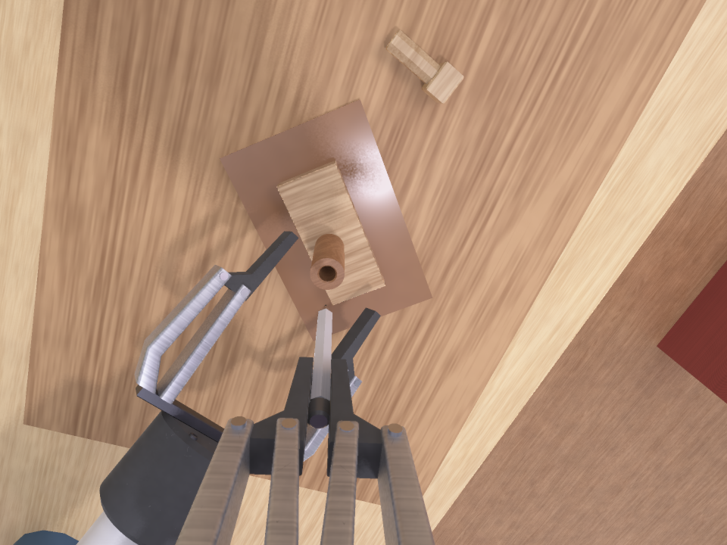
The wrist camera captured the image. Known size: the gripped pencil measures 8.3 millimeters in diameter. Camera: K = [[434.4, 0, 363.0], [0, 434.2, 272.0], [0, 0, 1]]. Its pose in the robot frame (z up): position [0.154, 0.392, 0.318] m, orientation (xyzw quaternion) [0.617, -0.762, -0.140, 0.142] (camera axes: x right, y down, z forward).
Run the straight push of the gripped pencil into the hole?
Yes. It's lined up and straight, so push it straight in.
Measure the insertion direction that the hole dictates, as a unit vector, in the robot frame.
[0.00, 0.00, -1.00]
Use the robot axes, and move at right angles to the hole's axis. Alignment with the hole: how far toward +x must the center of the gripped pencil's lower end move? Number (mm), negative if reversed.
+0.3
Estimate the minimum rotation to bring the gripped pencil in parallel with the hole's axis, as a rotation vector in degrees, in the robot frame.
[0, 0, 0]
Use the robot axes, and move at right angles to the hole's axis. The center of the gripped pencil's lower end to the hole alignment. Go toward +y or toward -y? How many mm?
0.4 mm +y
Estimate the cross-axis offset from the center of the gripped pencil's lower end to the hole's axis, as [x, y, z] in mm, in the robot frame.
[0.3, 0.4, 0.0]
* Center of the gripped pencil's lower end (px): (325, 305)
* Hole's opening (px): (327, 274)
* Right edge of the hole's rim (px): (335, 274)
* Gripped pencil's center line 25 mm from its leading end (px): (324, 329)
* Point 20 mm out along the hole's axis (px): (326, 287)
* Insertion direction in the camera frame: [-0.04, -0.39, 0.92]
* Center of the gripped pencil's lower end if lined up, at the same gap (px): (324, 305)
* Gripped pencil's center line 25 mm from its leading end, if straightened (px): (323, 328)
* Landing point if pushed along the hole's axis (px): (328, 274)
